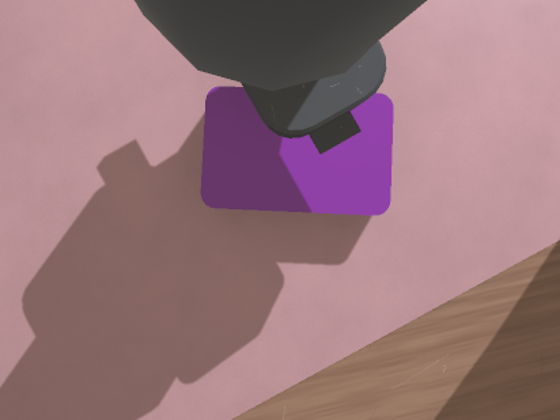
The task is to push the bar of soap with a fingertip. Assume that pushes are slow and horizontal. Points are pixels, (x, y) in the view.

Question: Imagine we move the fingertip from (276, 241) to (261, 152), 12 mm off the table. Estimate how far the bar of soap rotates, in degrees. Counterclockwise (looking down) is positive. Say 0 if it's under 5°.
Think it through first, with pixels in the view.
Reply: In the view, it goes mostly up.
The center of mass is at (296, 150).
The push's line passes left of the center of mass.
Pushing up, left of the center of mass, turns it clockwise.
Answer: -29
